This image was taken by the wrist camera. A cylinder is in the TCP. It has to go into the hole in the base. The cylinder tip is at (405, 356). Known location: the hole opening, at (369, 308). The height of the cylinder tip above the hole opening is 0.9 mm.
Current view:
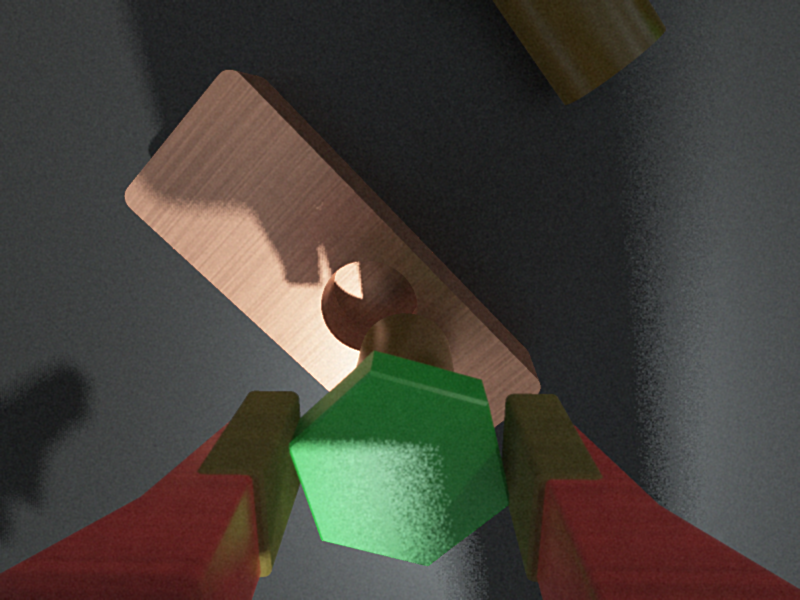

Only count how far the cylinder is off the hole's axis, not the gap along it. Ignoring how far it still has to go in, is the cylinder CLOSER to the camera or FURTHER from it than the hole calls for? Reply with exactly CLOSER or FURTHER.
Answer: FURTHER
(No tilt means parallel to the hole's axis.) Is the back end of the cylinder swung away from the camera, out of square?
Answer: No
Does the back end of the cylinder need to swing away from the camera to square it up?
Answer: Yes
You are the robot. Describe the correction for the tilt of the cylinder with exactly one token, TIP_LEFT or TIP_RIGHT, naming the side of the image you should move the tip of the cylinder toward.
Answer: TIP_RIGHT
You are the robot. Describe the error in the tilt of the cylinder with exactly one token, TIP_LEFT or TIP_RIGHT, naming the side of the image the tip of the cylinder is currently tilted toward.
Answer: TIP_LEFT
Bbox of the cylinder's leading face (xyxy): [360, 313, 450, 396]
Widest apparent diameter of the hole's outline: 98 px
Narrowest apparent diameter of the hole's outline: 90 px
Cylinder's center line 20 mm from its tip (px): (403, 395)
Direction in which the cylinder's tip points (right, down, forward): [0.02, -0.29, 0.96]
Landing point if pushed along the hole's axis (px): (405, 354)
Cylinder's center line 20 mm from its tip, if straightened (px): (398, 398)
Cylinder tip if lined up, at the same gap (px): (368, 309)
